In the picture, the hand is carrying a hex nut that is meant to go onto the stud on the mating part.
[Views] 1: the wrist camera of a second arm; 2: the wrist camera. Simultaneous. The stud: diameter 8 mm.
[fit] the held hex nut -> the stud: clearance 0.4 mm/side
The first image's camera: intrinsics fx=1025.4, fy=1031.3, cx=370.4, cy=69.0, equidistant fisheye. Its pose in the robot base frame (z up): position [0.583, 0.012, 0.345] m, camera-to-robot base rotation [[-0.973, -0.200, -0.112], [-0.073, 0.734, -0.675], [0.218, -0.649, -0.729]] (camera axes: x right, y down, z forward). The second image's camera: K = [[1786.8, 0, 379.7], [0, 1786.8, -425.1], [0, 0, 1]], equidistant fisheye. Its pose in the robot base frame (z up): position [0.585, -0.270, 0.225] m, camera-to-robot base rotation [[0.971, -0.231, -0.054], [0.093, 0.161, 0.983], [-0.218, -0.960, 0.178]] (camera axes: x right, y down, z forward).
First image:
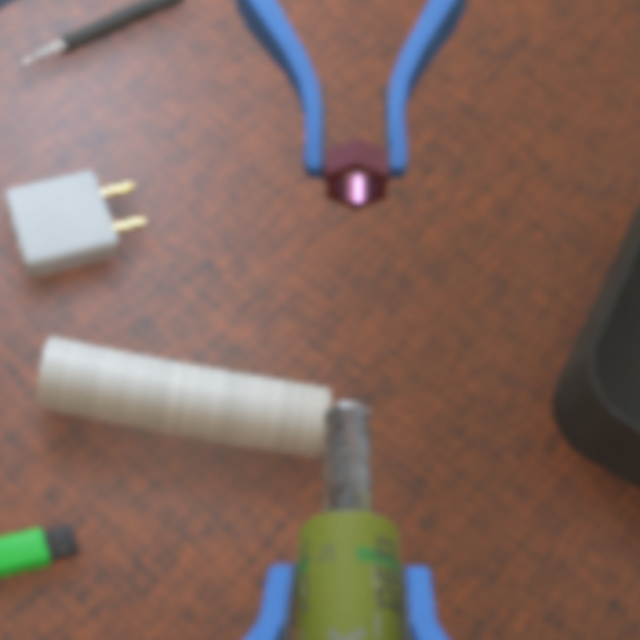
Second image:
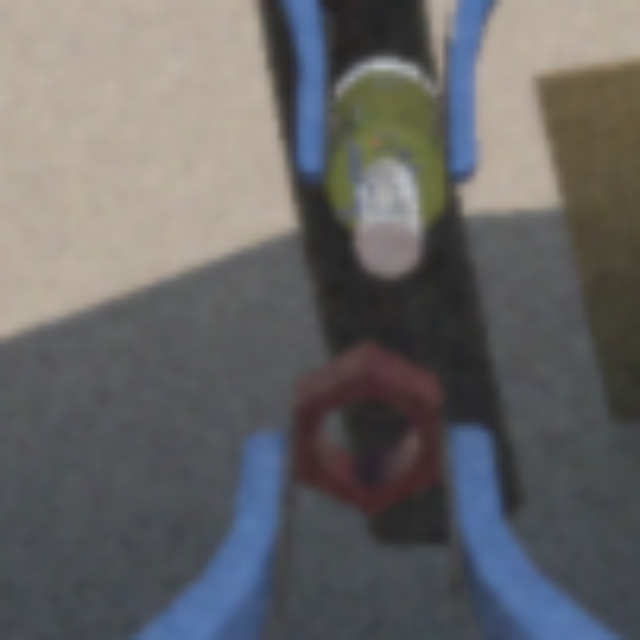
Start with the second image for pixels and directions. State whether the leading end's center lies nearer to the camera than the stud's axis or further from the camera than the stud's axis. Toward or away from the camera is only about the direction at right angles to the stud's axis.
nearer
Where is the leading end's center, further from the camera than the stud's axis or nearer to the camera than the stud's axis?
nearer
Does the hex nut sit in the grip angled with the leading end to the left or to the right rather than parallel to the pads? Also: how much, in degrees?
right, 1°
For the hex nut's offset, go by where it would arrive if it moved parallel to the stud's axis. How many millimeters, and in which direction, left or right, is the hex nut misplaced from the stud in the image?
2.4 mm, left
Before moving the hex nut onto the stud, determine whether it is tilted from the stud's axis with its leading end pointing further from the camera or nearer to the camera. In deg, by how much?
further, 2°
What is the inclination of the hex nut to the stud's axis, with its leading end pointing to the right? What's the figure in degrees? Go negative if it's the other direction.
1
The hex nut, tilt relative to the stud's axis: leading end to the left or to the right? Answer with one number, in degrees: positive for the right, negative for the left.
1
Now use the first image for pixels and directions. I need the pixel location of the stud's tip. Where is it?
(347, 413)
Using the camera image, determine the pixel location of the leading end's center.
(356, 187)
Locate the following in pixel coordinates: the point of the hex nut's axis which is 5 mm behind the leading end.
(356, 169)
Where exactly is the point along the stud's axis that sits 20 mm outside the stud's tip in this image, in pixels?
(345, 321)
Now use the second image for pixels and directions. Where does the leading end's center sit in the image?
(368, 413)
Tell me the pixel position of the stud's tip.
(389, 248)
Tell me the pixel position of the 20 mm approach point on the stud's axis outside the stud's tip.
(391, 312)
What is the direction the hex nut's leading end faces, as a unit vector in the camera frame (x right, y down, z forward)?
[0.01, 0.04, 1.00]
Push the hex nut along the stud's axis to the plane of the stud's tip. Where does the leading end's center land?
(368, 225)
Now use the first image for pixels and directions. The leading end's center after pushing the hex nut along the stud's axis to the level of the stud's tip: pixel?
(361, 403)
